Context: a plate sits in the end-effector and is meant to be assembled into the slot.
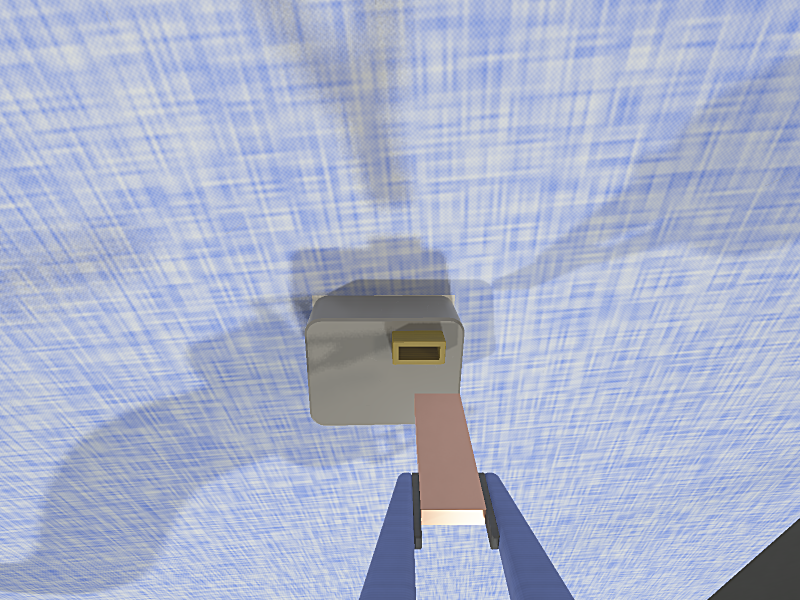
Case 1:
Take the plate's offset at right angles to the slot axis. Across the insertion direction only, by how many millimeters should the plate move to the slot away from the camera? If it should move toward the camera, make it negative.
-8 mm
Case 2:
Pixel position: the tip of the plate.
(436, 399)
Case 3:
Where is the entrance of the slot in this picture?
(419, 353)
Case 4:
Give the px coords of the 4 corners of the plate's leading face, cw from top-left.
(414, 393), (459, 393), (459, 406), (414, 406)
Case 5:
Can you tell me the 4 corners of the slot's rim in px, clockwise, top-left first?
(398, 346), (440, 346), (439, 359), (398, 360)
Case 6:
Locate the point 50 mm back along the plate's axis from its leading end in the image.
(449, 493)
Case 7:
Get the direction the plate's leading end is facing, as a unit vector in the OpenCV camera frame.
[0.00, -0.37, 0.93]
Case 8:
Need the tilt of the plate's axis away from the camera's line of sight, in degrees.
35°
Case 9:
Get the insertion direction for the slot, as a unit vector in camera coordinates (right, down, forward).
[-0.05, -0.36, 0.93]
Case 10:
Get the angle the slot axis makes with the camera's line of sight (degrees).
29°
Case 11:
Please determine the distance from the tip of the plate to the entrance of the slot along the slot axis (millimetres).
28 mm
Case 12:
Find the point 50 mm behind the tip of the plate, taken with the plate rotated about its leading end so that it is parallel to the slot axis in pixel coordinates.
(458, 492)
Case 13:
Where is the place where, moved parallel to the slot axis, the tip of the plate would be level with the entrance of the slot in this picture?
(429, 366)
